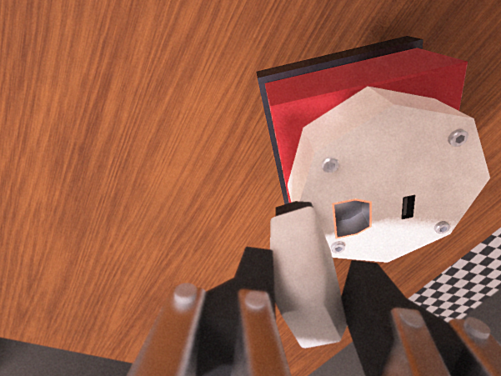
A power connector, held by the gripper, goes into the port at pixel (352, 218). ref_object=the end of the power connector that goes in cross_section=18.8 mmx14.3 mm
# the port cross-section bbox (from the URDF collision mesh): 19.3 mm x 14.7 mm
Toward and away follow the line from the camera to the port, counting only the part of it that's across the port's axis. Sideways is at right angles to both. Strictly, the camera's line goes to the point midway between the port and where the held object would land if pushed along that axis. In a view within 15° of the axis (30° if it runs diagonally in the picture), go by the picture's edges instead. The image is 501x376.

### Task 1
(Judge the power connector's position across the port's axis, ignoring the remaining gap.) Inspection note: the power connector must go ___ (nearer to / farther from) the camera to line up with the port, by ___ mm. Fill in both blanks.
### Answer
Farther from, 11 mm
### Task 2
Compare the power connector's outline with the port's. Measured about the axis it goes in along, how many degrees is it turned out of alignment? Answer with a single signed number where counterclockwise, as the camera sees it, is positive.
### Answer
+11 degrees
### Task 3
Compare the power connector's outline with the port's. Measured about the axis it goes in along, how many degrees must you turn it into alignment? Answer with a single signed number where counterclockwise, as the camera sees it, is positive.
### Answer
-11 degrees
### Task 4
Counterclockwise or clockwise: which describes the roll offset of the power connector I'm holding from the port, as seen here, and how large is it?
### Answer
Counterclockwise, 11°.
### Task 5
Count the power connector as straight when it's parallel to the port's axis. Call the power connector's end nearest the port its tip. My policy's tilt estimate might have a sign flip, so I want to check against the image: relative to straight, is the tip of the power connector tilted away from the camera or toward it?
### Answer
The tip is tilted away from the camera.
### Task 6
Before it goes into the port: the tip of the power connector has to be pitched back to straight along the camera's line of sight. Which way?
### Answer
Toward the lens
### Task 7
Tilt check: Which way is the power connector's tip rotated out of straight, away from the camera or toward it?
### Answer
The tip is rotated 3° away from the camera.
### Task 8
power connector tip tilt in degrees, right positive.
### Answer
5
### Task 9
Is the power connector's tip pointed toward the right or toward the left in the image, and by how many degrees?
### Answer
Toward the right, 5°
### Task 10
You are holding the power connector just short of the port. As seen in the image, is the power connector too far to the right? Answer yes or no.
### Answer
No
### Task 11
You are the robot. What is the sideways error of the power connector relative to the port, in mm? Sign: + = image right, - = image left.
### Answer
-21 mm
